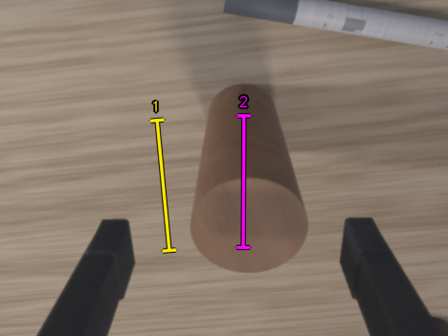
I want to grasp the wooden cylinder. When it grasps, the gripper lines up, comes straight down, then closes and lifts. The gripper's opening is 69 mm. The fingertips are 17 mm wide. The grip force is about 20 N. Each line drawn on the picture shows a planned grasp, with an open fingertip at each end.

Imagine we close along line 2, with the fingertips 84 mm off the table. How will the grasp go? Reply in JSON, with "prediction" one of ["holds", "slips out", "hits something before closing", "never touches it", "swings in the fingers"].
{"prediction": "holds"}
